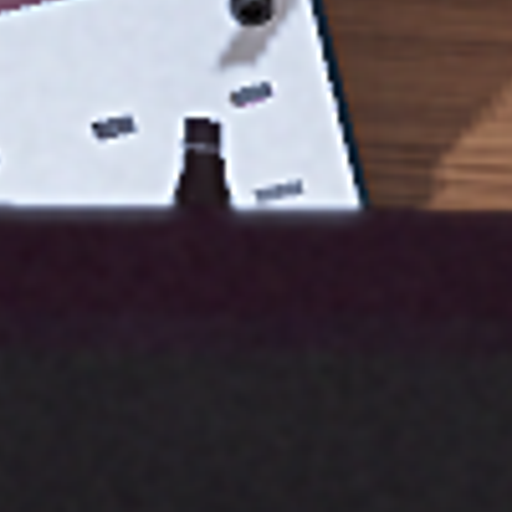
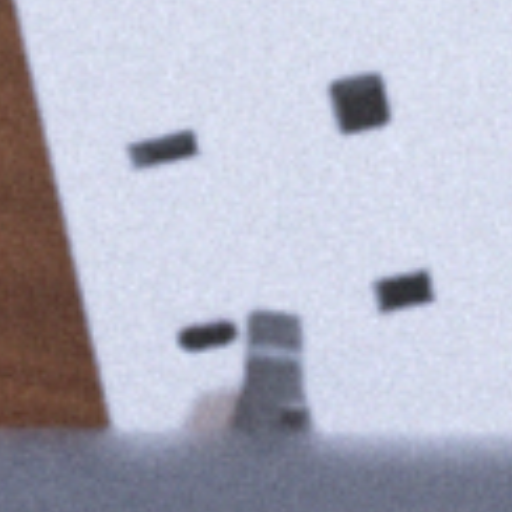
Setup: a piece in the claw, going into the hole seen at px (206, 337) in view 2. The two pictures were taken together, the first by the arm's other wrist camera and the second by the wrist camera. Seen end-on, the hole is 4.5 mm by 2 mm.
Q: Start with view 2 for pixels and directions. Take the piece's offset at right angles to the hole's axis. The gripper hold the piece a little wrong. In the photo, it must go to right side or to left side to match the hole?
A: Left side
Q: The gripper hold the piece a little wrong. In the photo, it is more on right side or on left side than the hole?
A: Right side
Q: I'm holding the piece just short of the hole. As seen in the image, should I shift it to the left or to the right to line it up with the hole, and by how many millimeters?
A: To the left, 5.1 mm
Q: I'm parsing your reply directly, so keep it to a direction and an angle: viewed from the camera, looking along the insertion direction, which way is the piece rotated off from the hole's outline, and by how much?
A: clockwise 22°
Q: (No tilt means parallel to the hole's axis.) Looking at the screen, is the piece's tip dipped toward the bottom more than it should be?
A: No
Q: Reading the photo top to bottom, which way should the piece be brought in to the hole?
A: Toward the bottom
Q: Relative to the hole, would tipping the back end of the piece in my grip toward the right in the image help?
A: No
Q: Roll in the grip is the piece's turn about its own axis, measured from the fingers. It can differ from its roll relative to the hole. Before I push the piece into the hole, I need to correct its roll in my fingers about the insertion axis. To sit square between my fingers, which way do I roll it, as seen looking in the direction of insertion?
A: Counterclockwise
